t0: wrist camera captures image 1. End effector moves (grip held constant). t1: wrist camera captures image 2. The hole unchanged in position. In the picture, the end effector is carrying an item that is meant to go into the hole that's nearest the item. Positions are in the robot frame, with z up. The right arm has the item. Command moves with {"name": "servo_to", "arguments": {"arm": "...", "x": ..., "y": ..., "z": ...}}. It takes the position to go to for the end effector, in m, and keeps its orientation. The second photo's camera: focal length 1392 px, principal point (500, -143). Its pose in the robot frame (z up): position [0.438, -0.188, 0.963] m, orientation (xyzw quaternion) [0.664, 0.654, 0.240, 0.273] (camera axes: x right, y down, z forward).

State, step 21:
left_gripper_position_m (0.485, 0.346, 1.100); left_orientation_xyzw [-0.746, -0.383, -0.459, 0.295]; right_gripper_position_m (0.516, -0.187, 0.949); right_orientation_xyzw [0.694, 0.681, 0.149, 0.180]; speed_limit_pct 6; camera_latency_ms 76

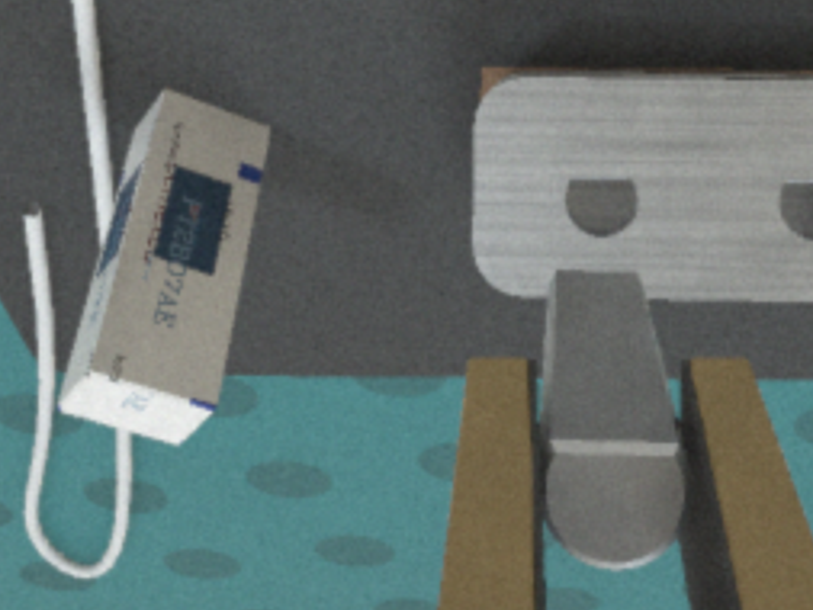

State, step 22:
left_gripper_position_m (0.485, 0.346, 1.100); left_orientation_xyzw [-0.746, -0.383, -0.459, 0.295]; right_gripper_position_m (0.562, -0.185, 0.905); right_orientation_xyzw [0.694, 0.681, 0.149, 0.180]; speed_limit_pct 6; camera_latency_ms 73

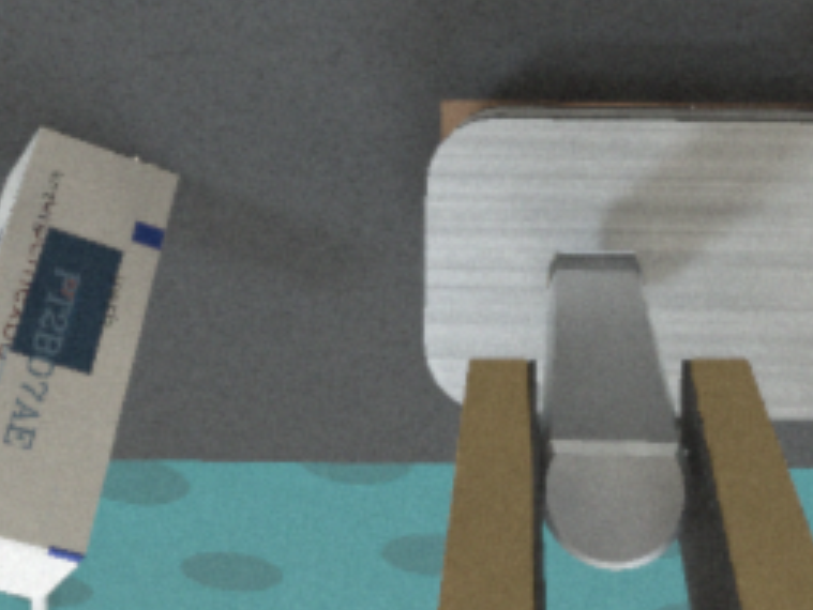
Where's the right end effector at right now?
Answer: (0.562, -0.185, 0.905)
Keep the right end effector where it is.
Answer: {"name": "servo_to", "arguments": {"arm": "right", "x": 0.562, "y": -0.185, "z": 0.905}}
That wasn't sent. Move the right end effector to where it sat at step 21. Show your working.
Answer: Now at (0.562, -0.185, 0.905)
Move by (-0.046, -0.002, 0.044)
x: 0.562 - 0.046 = 0.516
y: -0.185 - 0.002 = -0.187
z: 0.905 + 0.044 = 0.949
So: {"name": "servo_to", "arguments": {"arm": "right", "x": 0.516, "y": -0.187, "z": 0.949}}
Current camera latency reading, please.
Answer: 73 ms
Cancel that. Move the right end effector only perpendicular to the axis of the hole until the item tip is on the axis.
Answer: {"name": "servo_to", "arguments": {"arm": "right", "x": 0.562, "y": -0.185, "z": 0.905}}
